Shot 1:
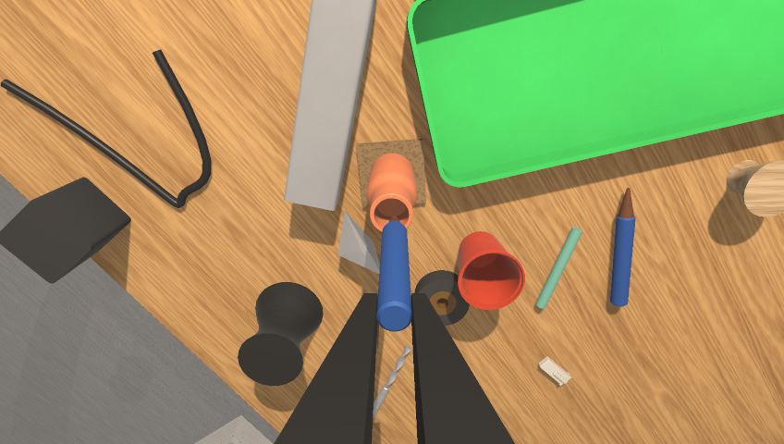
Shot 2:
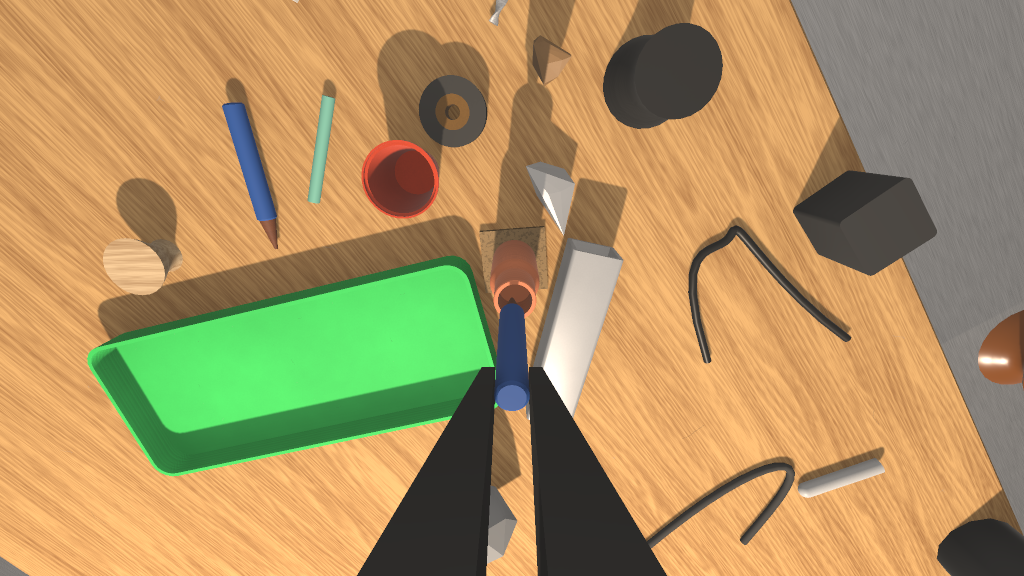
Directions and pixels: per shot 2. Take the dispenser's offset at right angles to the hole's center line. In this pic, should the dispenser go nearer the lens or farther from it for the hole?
Farther

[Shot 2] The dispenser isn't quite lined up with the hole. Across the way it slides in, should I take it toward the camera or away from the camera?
away

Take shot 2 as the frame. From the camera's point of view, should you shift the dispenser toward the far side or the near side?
The far side

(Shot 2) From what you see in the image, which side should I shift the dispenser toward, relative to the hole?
The right

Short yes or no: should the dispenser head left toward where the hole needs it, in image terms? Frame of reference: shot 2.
No

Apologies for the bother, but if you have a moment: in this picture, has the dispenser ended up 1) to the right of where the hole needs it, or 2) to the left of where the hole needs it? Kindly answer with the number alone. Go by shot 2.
2
